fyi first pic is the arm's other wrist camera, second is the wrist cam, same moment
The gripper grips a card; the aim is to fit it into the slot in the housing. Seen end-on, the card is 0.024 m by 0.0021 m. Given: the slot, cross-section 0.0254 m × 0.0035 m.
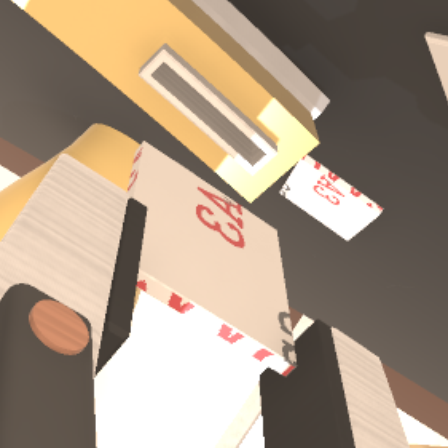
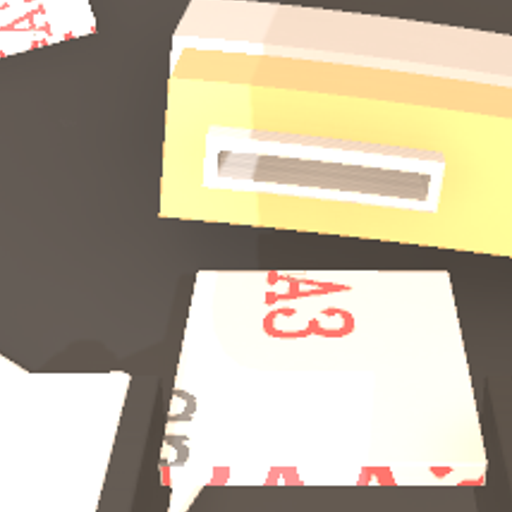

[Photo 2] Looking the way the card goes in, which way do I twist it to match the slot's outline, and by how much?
Clockwise, 7°

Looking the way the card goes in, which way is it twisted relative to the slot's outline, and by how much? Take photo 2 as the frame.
Counterclockwise, 7°
